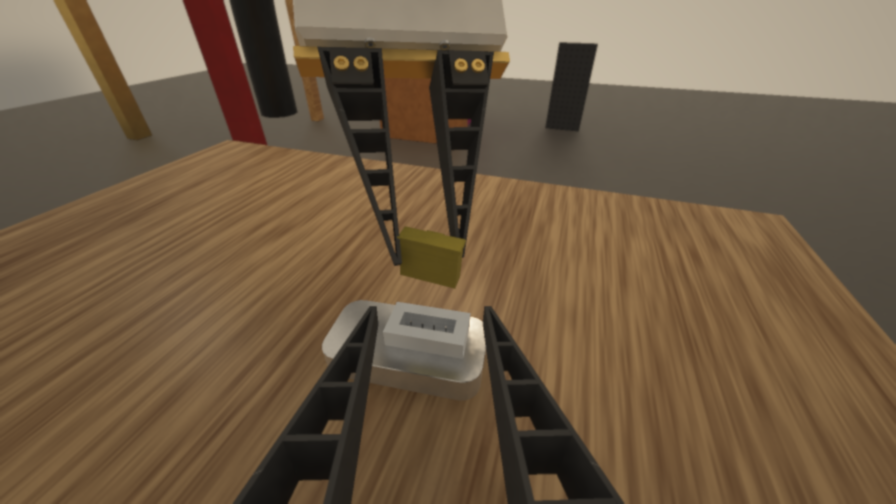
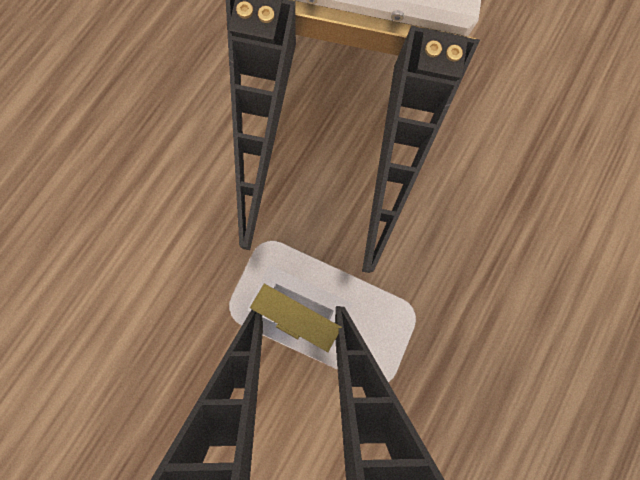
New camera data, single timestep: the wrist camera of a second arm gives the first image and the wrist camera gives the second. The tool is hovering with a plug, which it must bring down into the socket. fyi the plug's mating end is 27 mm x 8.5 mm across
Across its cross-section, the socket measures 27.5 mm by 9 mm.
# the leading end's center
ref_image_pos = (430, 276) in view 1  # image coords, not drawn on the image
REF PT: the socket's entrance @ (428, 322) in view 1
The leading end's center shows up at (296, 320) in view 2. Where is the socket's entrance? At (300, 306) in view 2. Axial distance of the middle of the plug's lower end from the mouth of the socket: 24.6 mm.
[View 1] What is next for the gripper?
Tilt the plug's back end 3° to the left and 3° further from the camera, pivoting on its leading end. Twist it 5° anticlockwise, as seen from its back end. Shift the plug 2 mm to the left and 6 mm nearer to the camera. Then guide it straight in.

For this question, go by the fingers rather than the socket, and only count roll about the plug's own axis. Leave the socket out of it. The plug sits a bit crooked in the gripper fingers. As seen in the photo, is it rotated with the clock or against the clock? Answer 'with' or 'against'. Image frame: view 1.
with

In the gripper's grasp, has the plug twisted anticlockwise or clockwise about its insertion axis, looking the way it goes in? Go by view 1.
Clockwise

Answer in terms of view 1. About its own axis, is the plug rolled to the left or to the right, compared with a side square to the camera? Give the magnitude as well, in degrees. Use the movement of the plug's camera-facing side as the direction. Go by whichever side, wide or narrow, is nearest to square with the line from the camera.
18° left
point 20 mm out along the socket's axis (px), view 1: (426, 292)
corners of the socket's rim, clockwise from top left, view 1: (404, 311), (456, 319), (453, 333), (398, 324)
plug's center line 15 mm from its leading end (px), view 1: (431, 251)
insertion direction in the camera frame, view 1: [0.00, 0.81, 0.59]
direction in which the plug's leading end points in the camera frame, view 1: [-0.06, 0.78, 0.62]
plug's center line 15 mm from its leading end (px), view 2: (295, 318)
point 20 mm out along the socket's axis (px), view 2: (303, 305)
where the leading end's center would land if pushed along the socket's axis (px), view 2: (293, 320)
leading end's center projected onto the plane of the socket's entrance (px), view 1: (431, 313)

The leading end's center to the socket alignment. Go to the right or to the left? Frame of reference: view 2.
right

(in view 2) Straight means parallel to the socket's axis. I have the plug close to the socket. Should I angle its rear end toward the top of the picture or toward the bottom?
Bottom

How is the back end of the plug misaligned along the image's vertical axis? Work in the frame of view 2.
Tilted up
